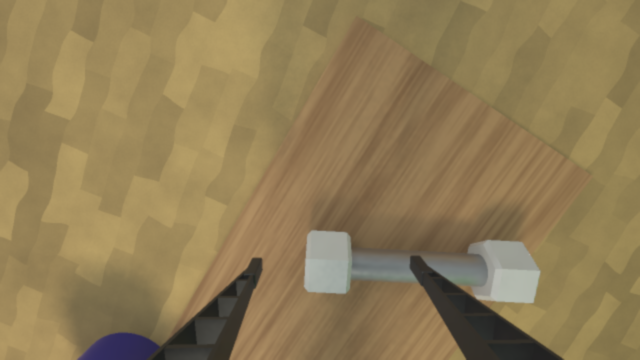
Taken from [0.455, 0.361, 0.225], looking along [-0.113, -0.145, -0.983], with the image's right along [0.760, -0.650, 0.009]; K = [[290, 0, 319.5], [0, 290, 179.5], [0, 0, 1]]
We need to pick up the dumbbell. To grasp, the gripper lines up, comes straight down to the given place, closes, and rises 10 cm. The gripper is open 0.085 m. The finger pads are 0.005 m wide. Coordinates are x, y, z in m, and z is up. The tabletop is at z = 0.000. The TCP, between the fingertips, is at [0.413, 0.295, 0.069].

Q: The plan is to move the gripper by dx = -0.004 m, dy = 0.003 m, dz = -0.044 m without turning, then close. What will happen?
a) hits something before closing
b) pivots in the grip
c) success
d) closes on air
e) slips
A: e

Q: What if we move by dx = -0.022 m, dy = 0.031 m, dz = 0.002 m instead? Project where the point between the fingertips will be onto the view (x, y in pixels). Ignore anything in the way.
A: [271, 249]

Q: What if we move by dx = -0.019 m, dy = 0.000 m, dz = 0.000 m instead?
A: [310, 282]

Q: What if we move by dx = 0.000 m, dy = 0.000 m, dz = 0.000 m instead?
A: [336, 263]

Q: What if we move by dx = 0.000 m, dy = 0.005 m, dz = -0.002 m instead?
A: [330, 255]
